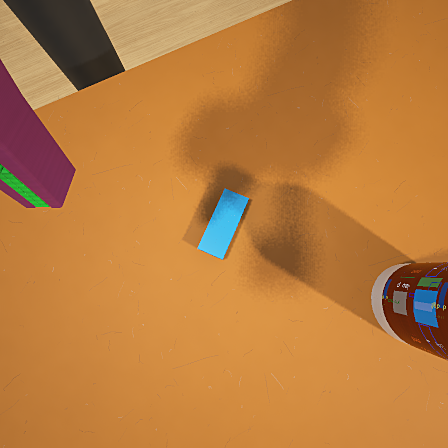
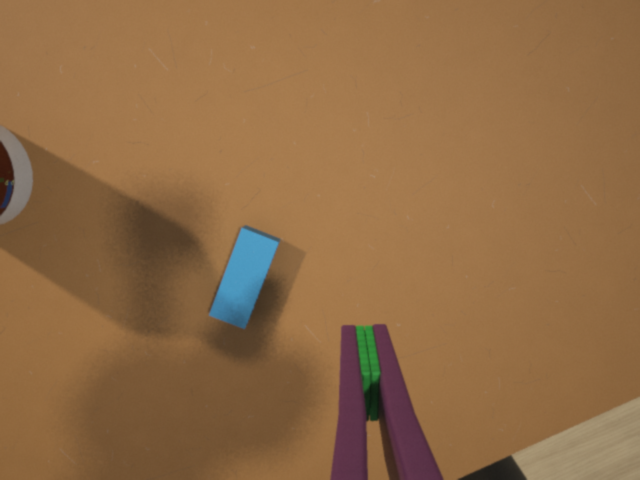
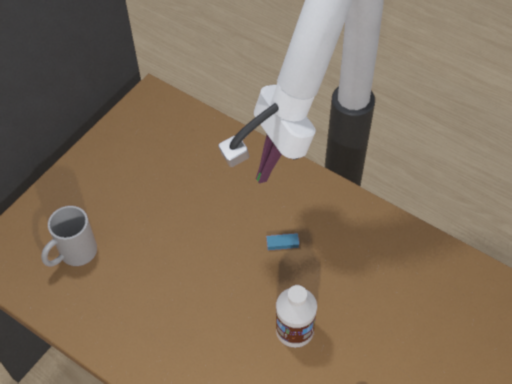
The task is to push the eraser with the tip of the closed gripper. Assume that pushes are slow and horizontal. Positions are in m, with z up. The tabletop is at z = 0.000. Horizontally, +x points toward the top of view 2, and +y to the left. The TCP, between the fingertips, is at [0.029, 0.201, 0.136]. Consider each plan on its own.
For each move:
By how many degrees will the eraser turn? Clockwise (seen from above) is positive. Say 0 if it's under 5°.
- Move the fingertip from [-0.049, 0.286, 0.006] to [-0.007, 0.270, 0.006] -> 0
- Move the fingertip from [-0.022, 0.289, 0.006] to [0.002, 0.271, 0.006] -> 0
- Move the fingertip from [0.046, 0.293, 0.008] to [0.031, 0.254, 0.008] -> 32
